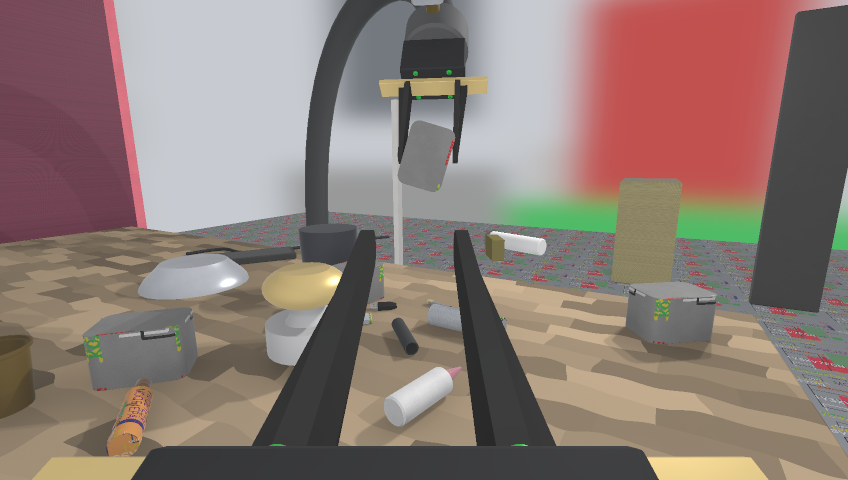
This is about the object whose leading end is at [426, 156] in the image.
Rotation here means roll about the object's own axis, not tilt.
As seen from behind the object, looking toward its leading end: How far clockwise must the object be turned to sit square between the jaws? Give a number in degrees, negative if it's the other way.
+17
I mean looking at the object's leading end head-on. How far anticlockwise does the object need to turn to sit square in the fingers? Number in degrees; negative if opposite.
+17
